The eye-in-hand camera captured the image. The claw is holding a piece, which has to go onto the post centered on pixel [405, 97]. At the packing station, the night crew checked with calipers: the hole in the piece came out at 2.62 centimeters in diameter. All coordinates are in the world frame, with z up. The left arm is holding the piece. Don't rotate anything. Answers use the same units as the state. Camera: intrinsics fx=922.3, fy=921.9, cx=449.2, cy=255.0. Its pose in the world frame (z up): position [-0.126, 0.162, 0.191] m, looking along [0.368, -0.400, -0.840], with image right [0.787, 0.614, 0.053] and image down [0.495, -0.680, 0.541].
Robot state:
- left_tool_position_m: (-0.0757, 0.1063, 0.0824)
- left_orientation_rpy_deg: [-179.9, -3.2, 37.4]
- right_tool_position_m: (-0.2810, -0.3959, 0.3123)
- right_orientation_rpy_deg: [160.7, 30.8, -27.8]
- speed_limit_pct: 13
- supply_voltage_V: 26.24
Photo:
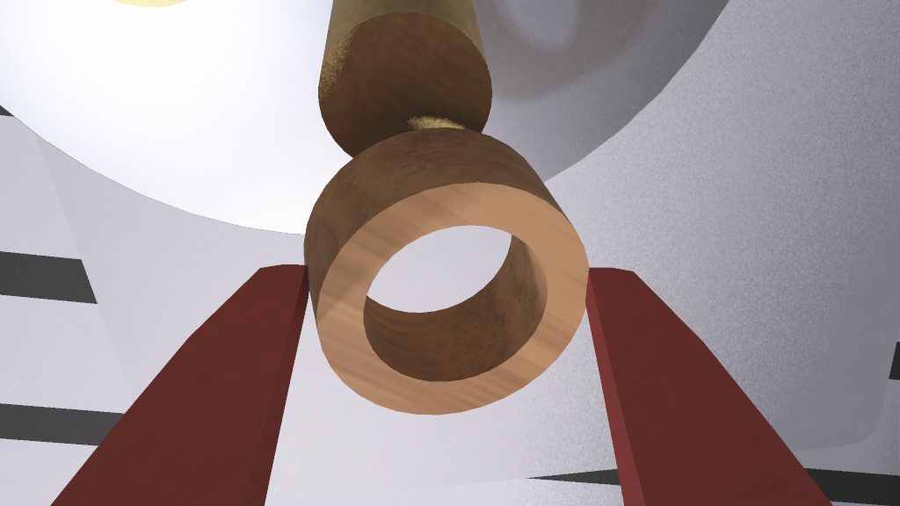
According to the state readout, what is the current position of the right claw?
(-0.2810, -0.3959, 0.3123)
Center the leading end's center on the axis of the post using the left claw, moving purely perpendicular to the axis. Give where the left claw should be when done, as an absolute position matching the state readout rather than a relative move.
(-0.0917, 0.1217, 0.0824)
